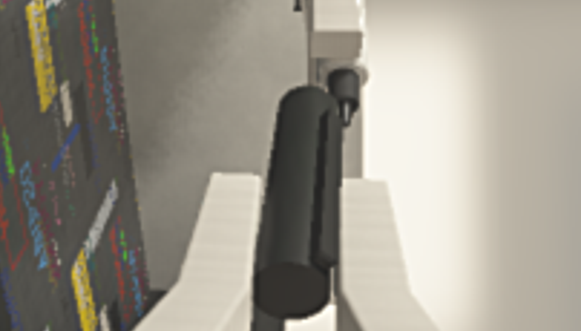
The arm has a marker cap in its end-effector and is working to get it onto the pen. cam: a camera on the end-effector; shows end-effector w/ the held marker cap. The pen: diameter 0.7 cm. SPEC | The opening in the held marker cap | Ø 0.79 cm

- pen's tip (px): x=345, y=124
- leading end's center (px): x=308, y=111
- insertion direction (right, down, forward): [0.03, -0.72, 0.69]
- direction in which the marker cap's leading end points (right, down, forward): [0.09, -0.46, 0.88]
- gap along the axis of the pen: 3.9 mm
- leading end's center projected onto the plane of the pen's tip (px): x=308, y=95
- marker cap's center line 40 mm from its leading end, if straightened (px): x=309, y=300

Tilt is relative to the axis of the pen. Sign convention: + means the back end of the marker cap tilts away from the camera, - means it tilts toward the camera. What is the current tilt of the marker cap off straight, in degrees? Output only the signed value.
-19

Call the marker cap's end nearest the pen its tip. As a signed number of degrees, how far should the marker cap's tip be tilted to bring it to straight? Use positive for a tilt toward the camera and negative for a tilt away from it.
+19°

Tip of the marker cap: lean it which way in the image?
Left

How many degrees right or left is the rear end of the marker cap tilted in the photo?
3° left.

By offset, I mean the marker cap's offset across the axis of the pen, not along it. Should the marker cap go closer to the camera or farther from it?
Farther

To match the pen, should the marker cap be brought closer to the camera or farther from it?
Farther
